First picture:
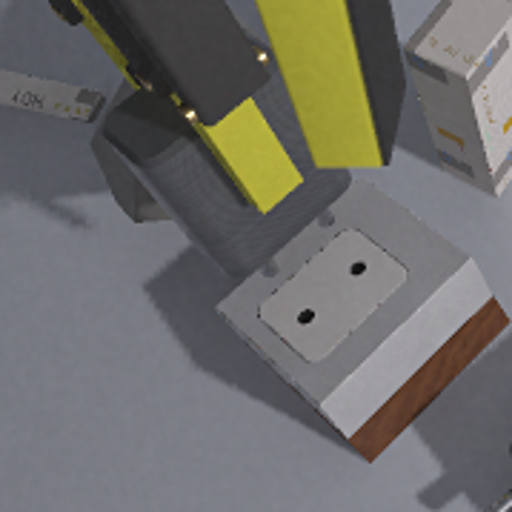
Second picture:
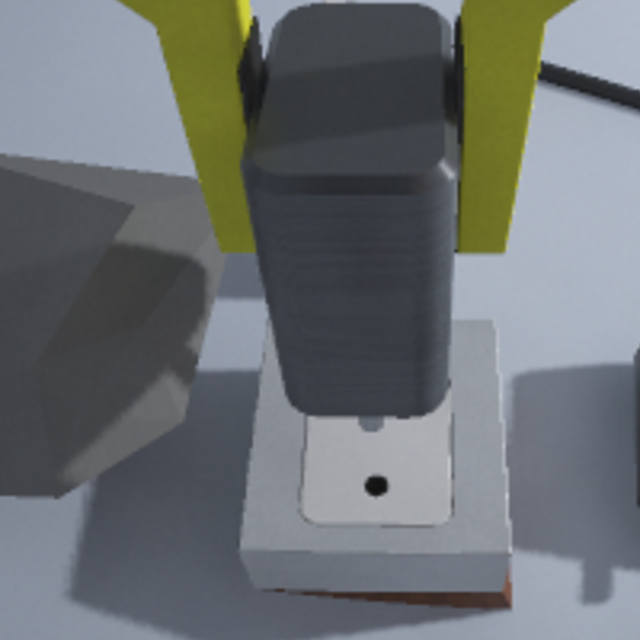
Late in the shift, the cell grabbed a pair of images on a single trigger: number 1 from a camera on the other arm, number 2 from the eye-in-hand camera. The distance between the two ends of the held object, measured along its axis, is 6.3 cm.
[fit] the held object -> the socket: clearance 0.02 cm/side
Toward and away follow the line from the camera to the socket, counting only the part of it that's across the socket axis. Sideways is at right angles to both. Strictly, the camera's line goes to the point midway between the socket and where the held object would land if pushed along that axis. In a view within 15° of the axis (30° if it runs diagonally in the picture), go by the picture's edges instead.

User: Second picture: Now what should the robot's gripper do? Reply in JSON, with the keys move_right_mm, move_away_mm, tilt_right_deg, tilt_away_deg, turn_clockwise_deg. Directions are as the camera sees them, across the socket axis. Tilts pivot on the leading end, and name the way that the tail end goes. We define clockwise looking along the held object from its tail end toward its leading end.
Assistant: {"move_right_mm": 0.0, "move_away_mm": -0.1, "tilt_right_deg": 0, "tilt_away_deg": 0, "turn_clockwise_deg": 0}

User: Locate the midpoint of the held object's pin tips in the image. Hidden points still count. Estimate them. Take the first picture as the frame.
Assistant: (300, 246)

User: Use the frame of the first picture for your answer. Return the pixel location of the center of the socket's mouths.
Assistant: (332, 292)

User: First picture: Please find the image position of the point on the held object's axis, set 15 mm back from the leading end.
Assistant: (276, 214)

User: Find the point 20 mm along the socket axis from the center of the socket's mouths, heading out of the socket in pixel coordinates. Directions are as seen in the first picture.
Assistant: (303, 253)

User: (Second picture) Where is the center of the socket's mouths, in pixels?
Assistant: (377, 443)

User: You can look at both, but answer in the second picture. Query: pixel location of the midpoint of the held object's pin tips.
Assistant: (373, 377)

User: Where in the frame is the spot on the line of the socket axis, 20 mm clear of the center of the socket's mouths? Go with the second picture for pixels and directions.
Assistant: (373, 386)

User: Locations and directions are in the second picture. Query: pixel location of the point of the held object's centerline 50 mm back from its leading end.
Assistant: (359, 159)

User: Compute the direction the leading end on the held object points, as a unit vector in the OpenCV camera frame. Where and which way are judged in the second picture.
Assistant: [0.00, 0.70, 0.71]

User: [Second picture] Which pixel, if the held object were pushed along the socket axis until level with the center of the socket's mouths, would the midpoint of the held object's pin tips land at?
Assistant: (378, 442)

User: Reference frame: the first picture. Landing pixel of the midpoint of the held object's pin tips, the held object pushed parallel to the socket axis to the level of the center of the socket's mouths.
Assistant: (332, 292)

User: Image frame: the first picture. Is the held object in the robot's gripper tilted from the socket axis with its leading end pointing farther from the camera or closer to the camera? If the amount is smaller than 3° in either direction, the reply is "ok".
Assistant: ok
